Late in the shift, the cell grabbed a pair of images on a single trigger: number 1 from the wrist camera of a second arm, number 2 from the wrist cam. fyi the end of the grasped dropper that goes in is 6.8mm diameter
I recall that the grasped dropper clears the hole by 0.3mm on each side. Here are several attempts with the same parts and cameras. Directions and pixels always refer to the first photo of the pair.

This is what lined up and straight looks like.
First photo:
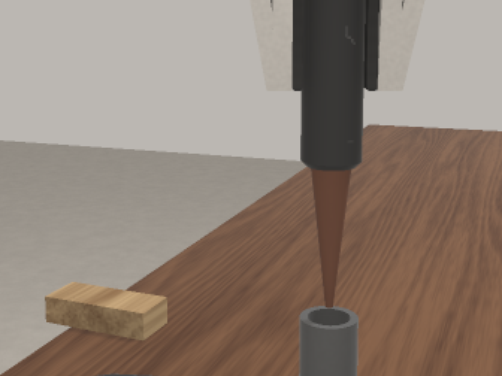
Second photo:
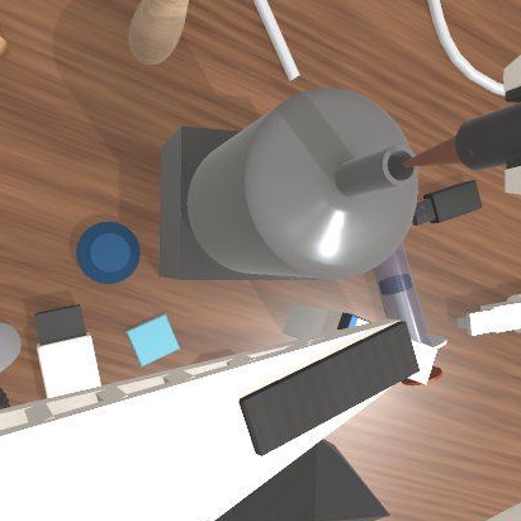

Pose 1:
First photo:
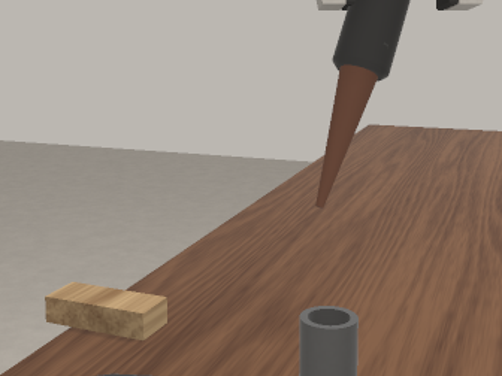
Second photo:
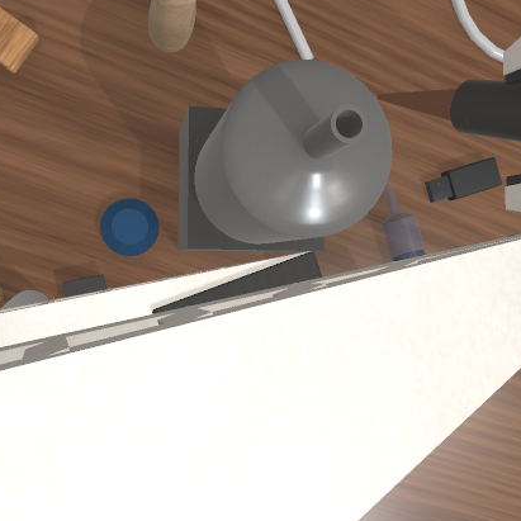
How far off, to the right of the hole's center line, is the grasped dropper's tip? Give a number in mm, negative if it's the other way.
-1.9
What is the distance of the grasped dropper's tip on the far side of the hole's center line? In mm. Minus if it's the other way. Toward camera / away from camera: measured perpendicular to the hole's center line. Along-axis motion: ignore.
-0.2
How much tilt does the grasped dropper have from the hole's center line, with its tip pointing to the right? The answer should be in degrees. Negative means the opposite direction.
-15
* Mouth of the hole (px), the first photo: (328, 316)
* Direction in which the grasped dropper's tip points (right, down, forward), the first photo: [-0.30, 0.93, -0.20]
